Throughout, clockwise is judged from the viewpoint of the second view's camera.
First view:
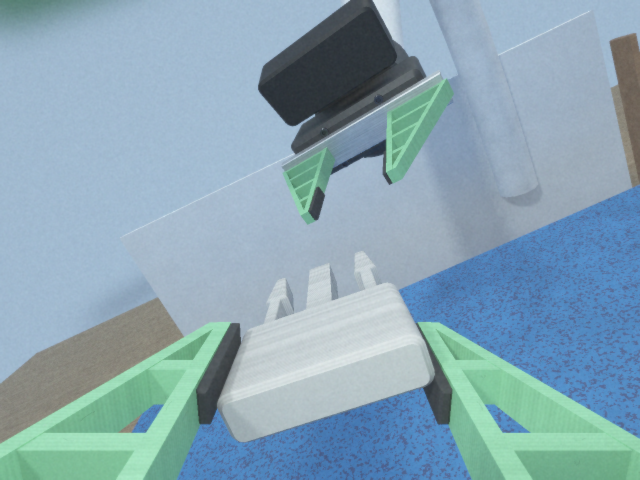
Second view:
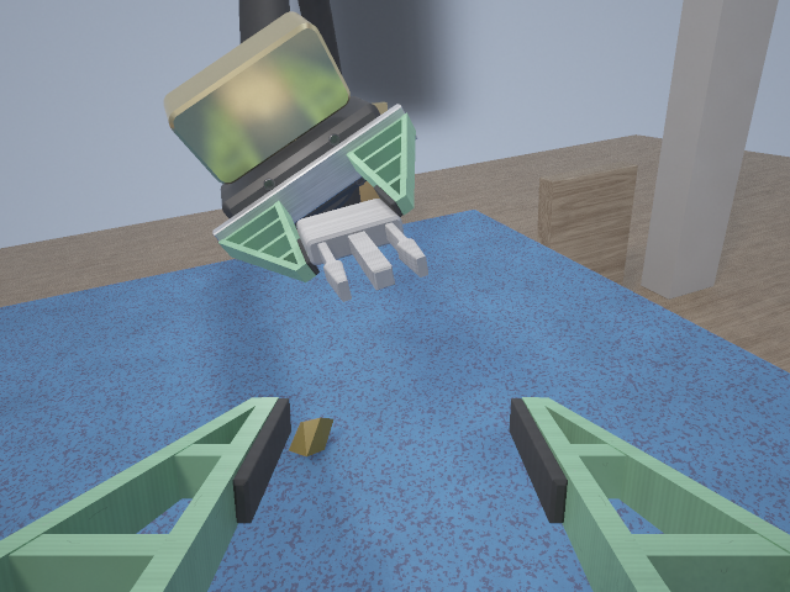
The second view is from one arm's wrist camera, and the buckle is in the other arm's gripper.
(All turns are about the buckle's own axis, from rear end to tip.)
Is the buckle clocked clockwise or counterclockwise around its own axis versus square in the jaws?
Clockwise

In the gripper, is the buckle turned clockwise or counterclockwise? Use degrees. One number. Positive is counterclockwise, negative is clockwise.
-20

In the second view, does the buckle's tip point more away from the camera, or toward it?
Toward
